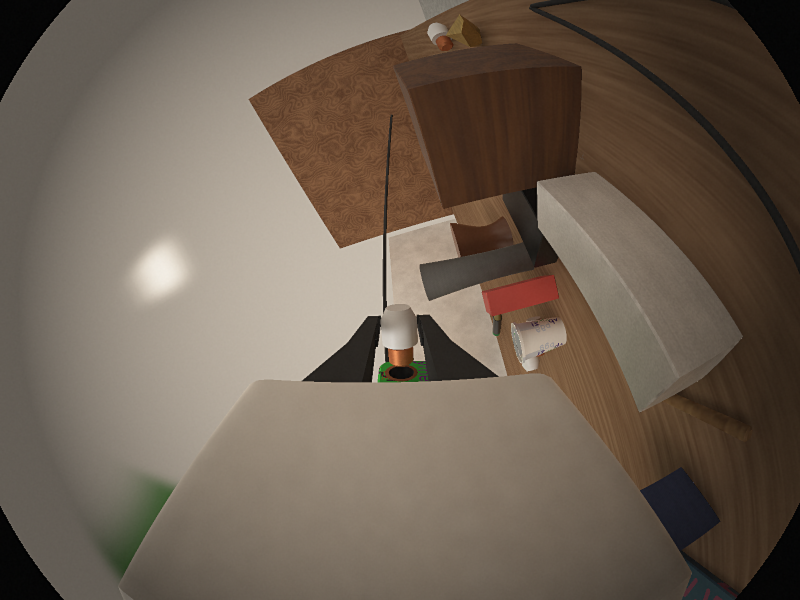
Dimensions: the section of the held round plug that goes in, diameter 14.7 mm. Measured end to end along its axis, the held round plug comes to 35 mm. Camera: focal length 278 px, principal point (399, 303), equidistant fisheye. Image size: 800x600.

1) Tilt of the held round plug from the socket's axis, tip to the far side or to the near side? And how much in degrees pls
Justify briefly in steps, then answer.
If it were straight, the held round plug would be seen about 60° from end-on
It's seen about 61° from end-on
Its tail end leans 61 - 60 = 1° to the far side, so its tip points to the near side
Answer: 1 degree to the near side
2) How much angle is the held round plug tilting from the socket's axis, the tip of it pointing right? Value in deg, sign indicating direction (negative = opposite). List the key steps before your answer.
Tip at (401, 362)
30 mm back along its center line: (398, 315)
If it were straight, that would be at (400, 315)
The difference has a component of 2.3 px left
At about 1.8 px/mm, that's 2.3 / 1.8 = 1.3 mm
Its tail end leans asin(1.3 / 30) = 2° that way, so its tip points right
Answer: +2
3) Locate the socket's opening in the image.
(401, 372)
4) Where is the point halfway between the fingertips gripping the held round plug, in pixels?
(398, 318)
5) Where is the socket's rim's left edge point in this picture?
(388, 372)
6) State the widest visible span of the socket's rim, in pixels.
25
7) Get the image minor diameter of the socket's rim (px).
13
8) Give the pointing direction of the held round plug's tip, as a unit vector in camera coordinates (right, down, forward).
[0.06, 0.96, 0.29]
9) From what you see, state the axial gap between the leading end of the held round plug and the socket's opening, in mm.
6.7
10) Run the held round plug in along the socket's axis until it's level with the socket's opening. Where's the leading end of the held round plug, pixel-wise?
(401, 372)
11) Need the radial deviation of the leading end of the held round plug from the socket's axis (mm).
0.3
